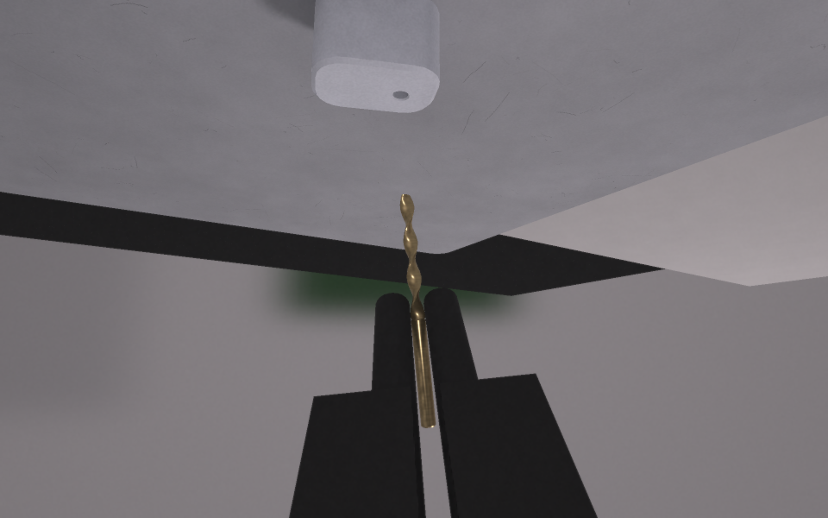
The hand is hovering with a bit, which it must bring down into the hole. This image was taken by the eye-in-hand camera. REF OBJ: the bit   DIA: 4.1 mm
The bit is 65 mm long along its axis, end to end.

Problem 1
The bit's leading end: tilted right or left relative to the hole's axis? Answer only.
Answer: left

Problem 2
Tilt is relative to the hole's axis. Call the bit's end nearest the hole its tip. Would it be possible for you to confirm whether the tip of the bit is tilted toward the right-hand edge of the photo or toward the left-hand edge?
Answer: It is tilted toward the left-hand edge.

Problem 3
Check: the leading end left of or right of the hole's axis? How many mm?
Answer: right, 2.0 mm

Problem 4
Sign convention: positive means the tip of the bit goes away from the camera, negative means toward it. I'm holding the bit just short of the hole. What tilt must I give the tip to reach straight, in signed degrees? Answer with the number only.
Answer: 5

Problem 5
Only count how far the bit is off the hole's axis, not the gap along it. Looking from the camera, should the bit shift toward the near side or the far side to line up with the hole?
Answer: Far side

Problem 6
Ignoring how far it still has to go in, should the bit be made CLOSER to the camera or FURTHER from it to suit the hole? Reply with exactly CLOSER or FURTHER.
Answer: FURTHER
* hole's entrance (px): [400, 96]
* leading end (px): [406, 195]
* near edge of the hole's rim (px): [400, 91]
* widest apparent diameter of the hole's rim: 15 px
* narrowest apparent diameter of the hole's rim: 8 px
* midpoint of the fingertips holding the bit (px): [416, 302]
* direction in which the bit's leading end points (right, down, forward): [-0.10, -0.99, 0.14]
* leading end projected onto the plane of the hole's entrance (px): [406, 85]
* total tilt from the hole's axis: 8°
